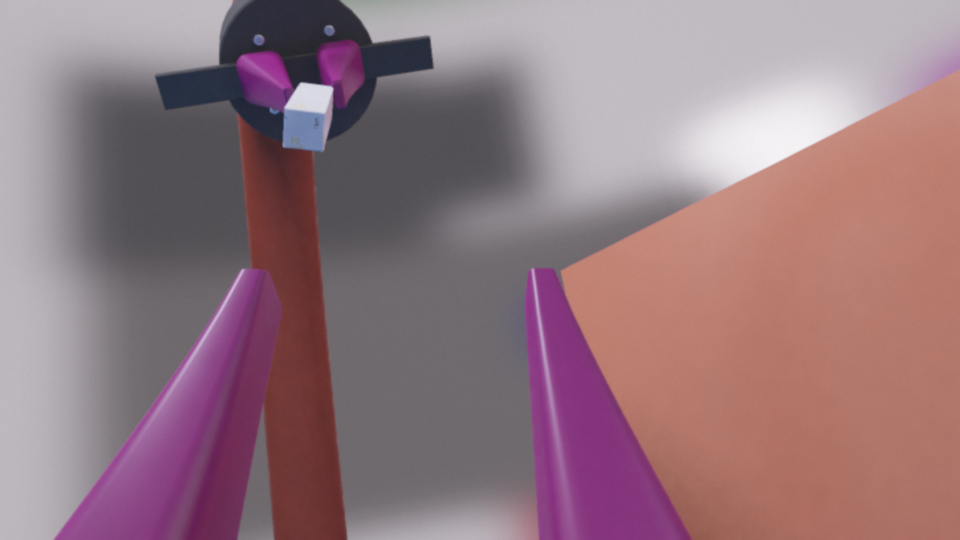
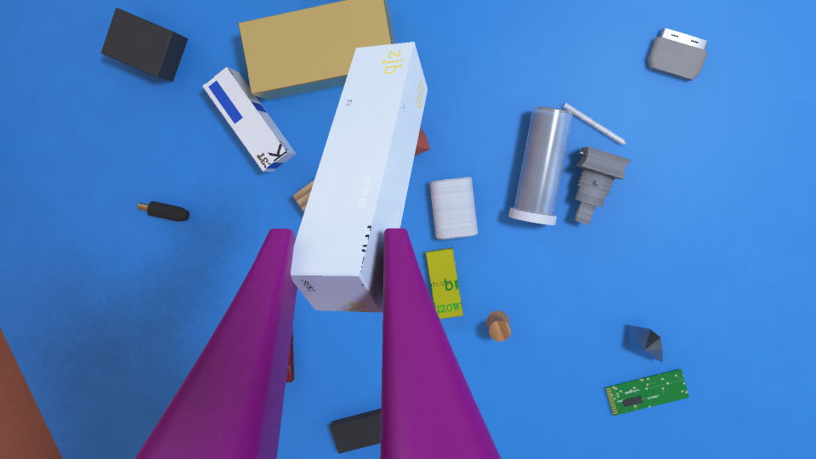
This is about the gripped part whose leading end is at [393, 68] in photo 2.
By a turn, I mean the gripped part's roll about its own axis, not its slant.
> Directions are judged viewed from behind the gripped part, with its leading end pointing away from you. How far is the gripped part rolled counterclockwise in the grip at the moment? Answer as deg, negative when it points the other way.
14.6

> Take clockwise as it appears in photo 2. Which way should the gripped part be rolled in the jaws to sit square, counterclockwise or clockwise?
Clockwise

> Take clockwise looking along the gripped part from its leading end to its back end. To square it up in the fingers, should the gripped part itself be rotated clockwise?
No
